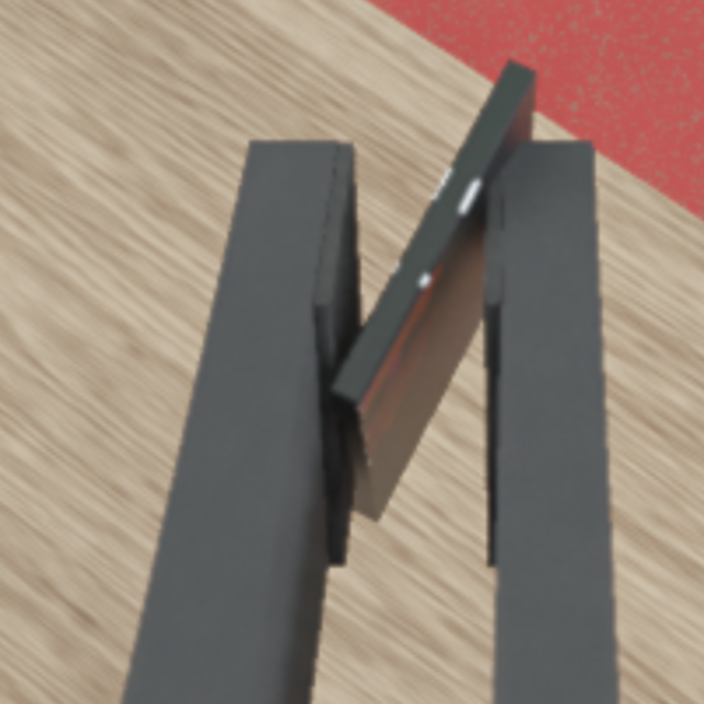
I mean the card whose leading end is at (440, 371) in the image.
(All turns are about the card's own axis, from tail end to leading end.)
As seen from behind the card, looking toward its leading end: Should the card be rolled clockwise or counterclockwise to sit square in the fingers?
Counterclockwise

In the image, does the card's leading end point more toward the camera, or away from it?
Away
